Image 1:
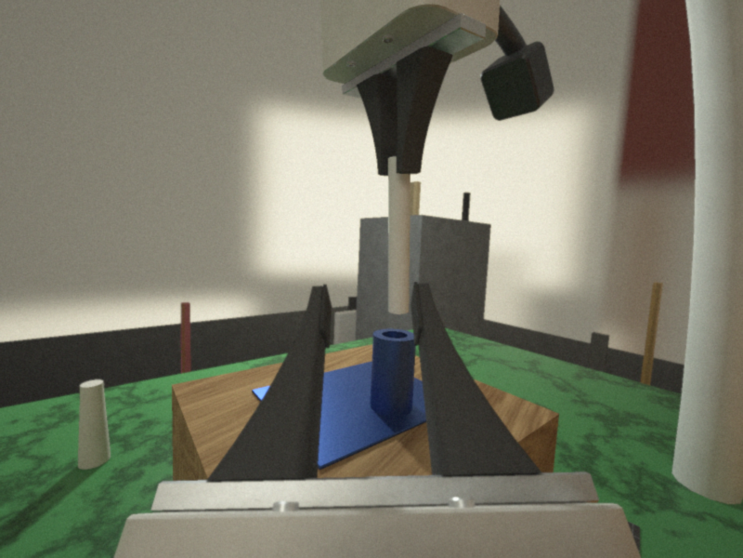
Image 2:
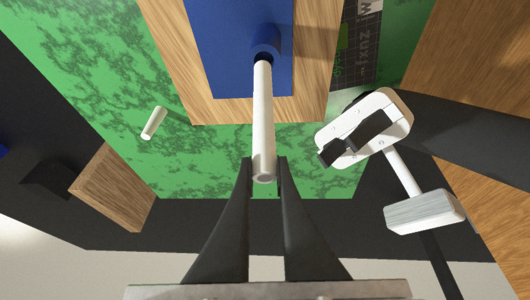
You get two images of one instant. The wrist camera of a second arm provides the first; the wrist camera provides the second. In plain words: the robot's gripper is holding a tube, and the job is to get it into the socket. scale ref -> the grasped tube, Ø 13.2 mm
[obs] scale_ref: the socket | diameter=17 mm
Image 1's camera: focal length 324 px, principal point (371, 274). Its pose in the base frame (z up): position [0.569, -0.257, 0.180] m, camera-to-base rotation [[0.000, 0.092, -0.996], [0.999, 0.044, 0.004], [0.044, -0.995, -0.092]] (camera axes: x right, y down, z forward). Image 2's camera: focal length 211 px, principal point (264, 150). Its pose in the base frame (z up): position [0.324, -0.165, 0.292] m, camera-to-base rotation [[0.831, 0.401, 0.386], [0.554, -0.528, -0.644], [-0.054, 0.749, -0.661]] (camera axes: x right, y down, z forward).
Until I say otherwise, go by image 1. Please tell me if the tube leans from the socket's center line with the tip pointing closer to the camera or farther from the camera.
farther

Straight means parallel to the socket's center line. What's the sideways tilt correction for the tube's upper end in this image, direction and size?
Right, 3°

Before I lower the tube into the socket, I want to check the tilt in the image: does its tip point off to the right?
Yes

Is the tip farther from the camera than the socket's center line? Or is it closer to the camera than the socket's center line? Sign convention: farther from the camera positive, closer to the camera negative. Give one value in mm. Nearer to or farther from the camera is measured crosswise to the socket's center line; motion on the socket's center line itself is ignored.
+1.6

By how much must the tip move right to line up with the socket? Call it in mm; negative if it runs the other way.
-1.7
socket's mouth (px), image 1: (394, 334)
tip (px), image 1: (398, 310)
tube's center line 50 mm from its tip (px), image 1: (399, 233)
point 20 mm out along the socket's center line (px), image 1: (396, 304)
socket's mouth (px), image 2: (264, 61)
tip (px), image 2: (262, 68)
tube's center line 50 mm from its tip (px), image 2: (263, 115)
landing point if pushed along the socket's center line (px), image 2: (263, 58)
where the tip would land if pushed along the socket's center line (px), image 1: (397, 334)
